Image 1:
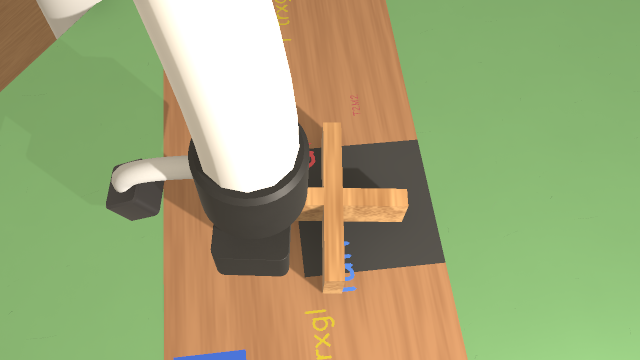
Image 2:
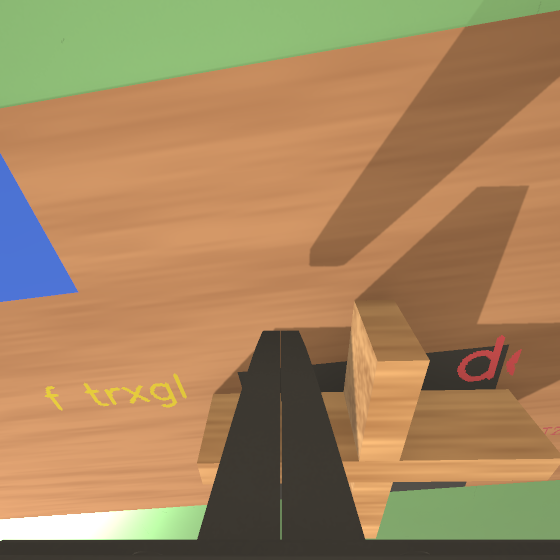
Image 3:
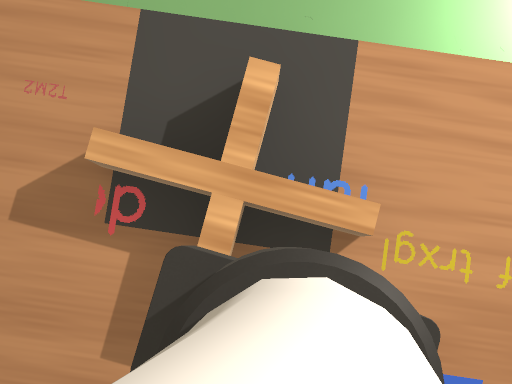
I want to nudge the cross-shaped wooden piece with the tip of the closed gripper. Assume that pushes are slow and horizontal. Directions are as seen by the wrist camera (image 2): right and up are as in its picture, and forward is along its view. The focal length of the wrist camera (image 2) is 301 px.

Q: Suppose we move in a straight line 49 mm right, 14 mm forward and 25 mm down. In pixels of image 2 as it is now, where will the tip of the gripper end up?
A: (406, 393)

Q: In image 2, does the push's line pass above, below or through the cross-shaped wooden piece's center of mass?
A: Above it

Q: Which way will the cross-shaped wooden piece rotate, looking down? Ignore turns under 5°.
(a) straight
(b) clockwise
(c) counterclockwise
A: b

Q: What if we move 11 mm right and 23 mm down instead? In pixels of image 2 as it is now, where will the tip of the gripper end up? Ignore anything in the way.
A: (314, 403)
